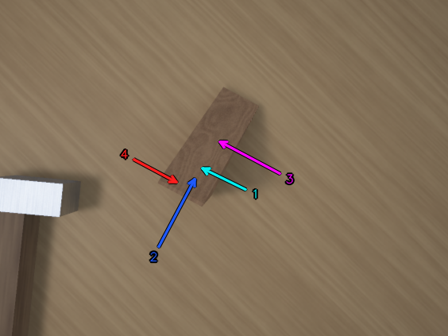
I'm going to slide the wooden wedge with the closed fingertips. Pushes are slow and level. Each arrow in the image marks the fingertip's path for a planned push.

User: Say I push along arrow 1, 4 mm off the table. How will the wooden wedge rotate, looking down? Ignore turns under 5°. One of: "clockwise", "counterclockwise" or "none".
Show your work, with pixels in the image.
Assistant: The push goes from (245, 189) to (202, 168).
In the image, it goes mostly left.
The center of mass is at (207, 154).
The push's line passes below the center of mass.
Pushing left, below the center of mass, turns it clockwise.
Answer: clockwise
